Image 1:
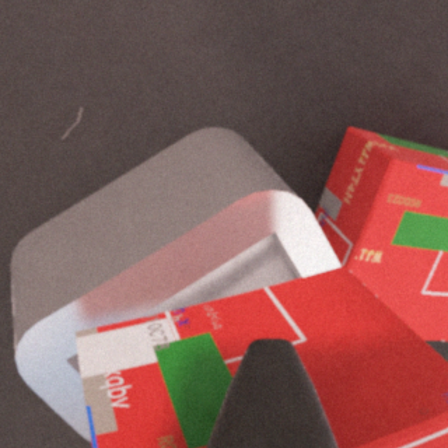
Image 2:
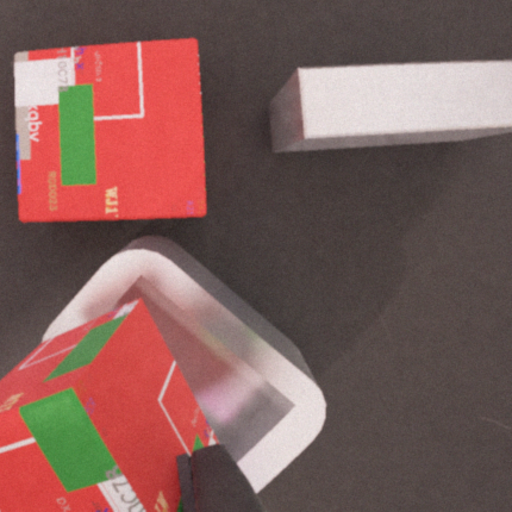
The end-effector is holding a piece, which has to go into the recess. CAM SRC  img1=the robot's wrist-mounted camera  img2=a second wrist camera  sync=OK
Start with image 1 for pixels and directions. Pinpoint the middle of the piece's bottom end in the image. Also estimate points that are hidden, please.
(223, 353)
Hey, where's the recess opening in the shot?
(199, 336)
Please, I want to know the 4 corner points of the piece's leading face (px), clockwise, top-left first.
(79, 332), (339, 268), (347, 365), (108, 430)
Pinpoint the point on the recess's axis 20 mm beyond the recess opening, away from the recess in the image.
(226, 393)
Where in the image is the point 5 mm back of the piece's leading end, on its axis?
(230, 366)
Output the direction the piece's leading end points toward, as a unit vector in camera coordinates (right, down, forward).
[-0.31, -0.14, 0.94]
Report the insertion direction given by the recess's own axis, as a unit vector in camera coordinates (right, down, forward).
[-0.35, -0.24, 0.91]
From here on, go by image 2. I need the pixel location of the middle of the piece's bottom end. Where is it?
(145, 416)
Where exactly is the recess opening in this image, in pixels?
(186, 379)
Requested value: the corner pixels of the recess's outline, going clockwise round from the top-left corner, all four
(141, 274), (296, 405), (226, 473), (74, 348)
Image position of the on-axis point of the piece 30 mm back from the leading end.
(113, 487)
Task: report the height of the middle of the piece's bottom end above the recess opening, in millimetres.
18.0 mm
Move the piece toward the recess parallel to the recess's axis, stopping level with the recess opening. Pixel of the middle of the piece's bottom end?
(152, 390)
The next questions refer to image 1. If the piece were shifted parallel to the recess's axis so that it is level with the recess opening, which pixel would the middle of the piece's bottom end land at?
(198, 303)
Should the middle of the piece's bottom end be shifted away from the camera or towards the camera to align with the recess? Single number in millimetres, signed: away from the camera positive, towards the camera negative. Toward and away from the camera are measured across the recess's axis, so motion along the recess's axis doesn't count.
8.6
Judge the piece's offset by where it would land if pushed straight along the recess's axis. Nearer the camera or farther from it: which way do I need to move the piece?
Farther from it.
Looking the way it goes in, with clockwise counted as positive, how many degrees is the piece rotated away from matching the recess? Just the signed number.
+21.9
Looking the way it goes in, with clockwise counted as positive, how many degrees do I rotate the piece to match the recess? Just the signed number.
-21.9
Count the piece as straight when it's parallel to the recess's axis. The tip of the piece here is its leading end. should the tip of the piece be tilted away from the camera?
no
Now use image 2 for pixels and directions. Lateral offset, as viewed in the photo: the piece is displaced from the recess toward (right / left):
Left
